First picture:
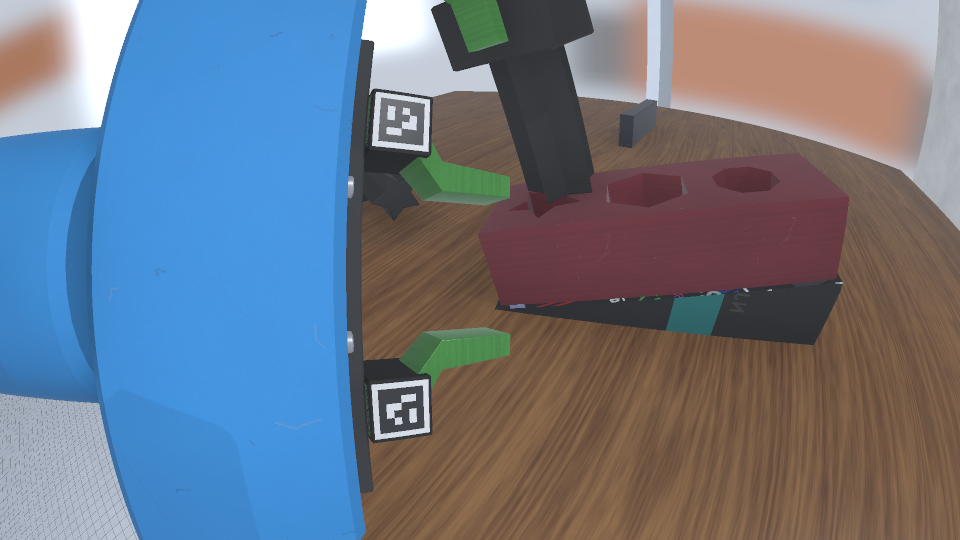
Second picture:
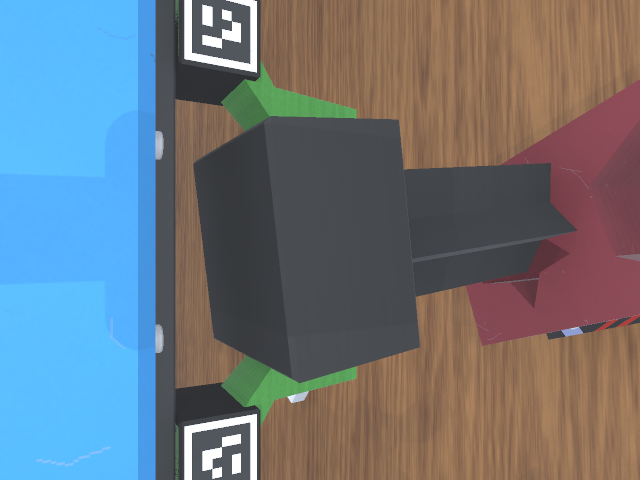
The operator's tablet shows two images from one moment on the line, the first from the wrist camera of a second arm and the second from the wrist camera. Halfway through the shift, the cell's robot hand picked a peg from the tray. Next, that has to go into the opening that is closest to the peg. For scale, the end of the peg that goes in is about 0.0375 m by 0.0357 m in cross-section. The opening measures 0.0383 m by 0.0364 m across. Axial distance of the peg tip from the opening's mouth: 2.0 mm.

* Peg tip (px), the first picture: (564, 186)
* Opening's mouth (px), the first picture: (544, 200)
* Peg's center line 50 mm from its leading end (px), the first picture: (540, 95)
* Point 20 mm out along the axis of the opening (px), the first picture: (535, 164)
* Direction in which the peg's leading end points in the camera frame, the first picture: [0.31, 0.78, 0.54]
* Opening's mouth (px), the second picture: (516, 253)
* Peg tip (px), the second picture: (524, 214)
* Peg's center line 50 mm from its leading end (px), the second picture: (415, 228)
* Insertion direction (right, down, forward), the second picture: [0.88, -0.04, 0.48]
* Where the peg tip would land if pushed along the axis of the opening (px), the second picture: (528, 214)
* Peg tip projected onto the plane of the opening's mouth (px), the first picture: (564, 190)

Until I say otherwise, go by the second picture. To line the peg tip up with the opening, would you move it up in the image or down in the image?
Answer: Down

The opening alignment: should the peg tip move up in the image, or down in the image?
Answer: Down

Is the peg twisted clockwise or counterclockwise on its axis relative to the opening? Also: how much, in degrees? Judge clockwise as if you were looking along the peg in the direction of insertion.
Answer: Clockwise, 19°

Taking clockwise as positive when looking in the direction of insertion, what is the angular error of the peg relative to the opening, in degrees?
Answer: 19°

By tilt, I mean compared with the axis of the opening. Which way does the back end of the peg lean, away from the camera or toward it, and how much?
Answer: Toward the camera, 2 degrees.

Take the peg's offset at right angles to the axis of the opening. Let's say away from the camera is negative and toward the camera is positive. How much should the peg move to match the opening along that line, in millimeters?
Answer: -5.2 mm

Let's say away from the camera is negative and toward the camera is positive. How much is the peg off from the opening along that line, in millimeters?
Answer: +5.2 mm

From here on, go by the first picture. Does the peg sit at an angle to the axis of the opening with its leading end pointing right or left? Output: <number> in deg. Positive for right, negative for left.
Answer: 1
